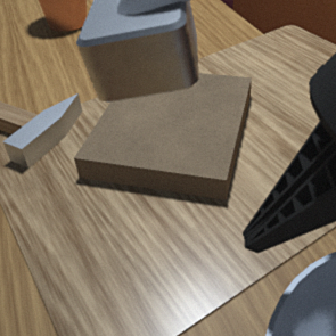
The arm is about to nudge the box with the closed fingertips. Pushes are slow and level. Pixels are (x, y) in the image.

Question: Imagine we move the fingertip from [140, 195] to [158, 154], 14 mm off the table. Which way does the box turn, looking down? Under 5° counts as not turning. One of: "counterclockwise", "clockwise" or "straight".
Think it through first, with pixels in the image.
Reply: In the image, it goes mostly up.
The center of mass is at [172, 123].
The push's line passes through the center of mass.
Pushing up, through the center of mass, slides it with almost no turn.
Answer: straight
